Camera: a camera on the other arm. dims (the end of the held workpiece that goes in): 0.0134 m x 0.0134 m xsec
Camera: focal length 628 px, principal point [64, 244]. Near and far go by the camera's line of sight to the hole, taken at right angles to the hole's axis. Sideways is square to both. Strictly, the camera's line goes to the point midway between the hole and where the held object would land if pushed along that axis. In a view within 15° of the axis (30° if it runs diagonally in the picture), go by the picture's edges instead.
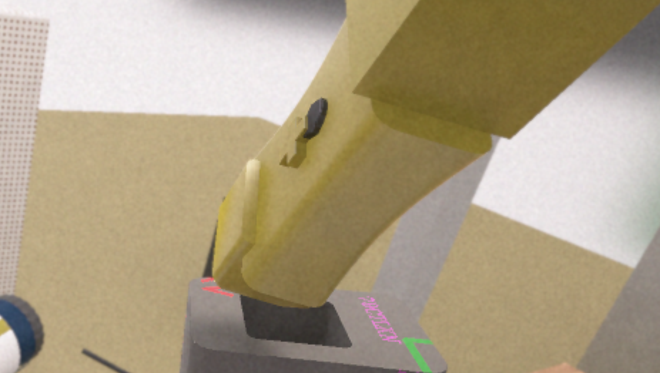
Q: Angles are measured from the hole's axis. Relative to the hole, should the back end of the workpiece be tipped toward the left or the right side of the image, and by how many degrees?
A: Toward the left side, 20 degrees

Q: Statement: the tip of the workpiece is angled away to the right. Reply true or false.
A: false

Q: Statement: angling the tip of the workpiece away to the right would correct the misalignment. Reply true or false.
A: true

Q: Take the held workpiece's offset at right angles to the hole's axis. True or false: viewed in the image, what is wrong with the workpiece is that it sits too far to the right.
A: False

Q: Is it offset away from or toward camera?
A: Toward

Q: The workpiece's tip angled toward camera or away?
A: away

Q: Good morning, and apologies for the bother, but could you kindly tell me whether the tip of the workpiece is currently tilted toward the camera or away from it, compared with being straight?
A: Away

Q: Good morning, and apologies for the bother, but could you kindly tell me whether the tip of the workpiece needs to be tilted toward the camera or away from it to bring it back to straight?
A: Toward
